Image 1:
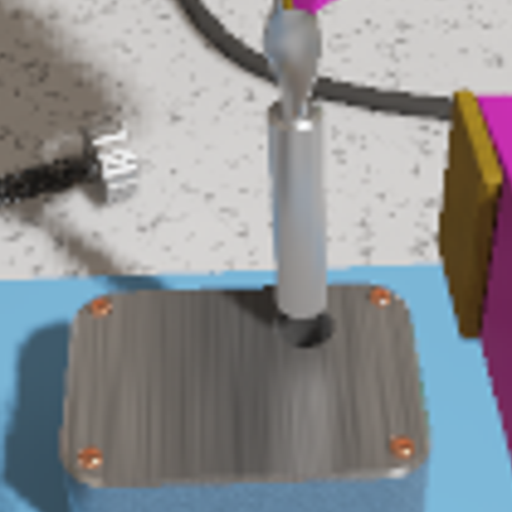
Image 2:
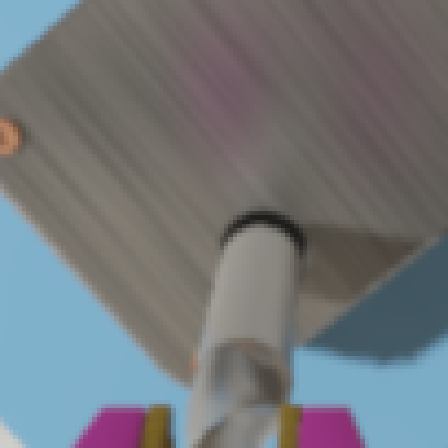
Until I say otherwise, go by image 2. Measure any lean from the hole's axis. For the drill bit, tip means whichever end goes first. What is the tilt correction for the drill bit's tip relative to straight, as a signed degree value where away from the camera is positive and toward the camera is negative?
-2°

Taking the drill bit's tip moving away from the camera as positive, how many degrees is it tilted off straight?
2°
